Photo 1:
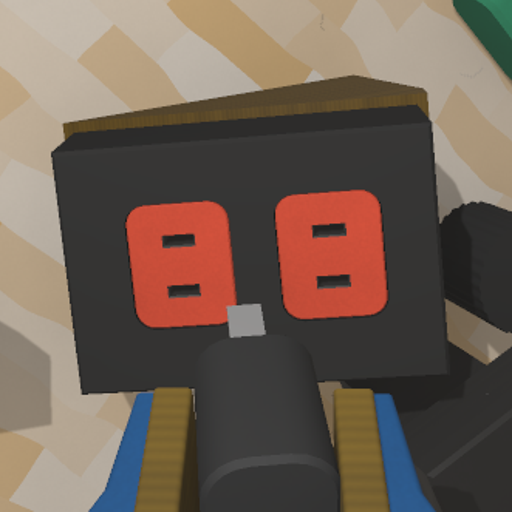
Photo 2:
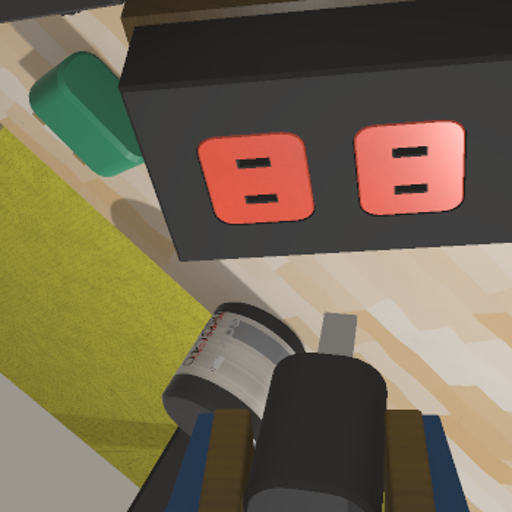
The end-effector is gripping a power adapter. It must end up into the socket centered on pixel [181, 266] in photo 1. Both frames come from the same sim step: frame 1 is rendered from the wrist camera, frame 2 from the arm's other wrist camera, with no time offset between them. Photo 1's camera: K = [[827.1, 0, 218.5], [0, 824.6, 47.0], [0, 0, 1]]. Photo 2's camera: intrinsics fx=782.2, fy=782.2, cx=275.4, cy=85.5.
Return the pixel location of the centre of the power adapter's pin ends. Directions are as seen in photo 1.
(244, 334)
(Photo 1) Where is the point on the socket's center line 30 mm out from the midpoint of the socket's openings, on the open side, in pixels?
(162, 321)
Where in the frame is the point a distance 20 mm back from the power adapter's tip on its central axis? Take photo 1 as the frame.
(255, 415)
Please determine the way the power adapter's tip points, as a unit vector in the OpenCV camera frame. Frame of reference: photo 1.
[-0.06, -0.35, 0.93]
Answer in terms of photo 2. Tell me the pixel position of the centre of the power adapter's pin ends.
(341, 339)
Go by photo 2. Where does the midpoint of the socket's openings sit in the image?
(410, 171)
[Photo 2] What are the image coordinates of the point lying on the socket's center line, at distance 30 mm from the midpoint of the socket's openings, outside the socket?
(425, 279)
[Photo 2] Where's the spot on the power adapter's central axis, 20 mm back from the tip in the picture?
(329, 423)
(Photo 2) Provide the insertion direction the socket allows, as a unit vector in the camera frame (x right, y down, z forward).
[0.03, -0.66, 0.75]
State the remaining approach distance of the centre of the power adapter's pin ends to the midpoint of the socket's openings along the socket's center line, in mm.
41.6 mm
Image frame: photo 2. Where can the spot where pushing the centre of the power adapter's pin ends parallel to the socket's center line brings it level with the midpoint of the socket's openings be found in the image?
(335, 181)
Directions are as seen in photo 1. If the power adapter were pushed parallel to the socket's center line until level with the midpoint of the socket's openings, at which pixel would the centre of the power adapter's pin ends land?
(253, 253)
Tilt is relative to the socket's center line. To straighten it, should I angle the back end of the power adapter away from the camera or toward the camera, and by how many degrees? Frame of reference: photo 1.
Toward the camera, 11.9 degrees
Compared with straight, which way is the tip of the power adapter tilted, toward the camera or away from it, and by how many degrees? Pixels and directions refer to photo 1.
Toward the camera, 11.9°
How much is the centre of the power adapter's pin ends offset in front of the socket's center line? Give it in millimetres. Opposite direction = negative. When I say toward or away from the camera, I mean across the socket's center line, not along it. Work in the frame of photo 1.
7.2
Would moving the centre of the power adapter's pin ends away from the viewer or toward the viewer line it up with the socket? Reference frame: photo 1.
away
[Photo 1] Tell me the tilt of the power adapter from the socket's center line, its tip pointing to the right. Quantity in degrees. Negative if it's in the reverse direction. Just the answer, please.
-10.8
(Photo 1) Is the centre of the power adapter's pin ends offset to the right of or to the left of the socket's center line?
right
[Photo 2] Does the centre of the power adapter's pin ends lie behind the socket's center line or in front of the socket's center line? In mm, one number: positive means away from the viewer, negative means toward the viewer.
1.8
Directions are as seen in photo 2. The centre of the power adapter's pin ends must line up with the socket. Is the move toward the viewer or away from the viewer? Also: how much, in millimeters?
1.8 mm toward
